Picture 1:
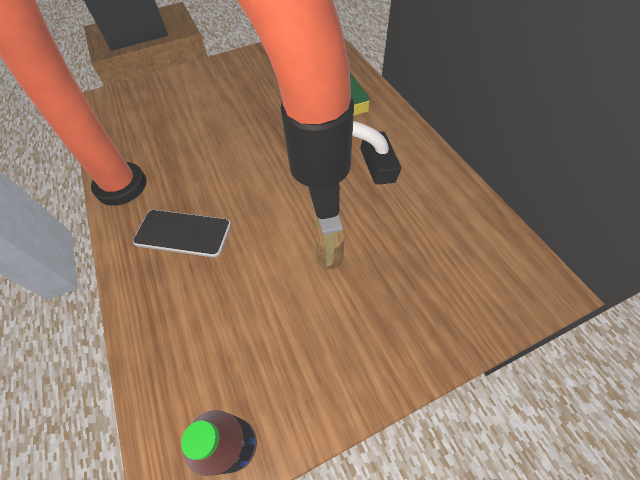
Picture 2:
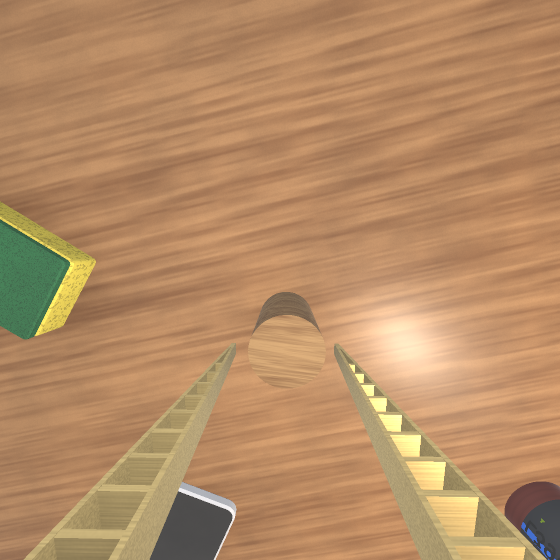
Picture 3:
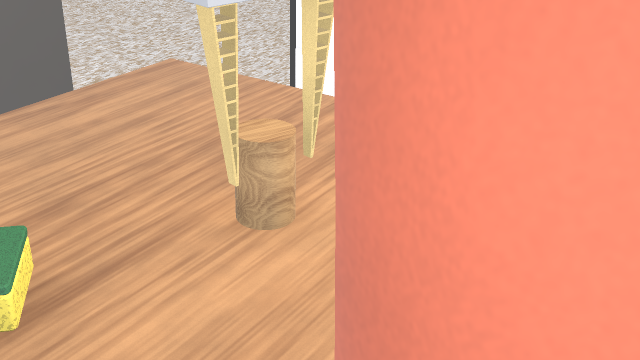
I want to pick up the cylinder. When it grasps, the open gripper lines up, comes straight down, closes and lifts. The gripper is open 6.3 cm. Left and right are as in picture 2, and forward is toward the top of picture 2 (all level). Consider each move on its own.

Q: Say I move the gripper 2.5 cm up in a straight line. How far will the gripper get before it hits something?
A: All the way

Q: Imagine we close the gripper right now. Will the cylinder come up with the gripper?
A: Yes.

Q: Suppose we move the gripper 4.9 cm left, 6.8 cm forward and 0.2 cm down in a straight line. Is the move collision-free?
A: No.

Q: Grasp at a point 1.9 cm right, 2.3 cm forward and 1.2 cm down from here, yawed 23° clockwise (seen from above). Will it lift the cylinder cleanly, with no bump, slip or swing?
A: No.

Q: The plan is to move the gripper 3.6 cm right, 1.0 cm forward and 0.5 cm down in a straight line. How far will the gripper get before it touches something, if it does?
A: About 1.3 cm

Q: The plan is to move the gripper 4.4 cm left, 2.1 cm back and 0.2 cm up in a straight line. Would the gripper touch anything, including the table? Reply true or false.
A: true

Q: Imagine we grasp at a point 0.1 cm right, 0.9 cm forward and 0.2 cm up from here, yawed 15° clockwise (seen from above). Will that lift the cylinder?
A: Yes.

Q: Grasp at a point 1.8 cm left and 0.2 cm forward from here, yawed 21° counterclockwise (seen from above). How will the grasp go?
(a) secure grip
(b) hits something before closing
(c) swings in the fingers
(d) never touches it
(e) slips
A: b

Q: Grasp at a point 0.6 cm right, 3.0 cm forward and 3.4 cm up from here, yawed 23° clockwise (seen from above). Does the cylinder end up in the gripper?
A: No.
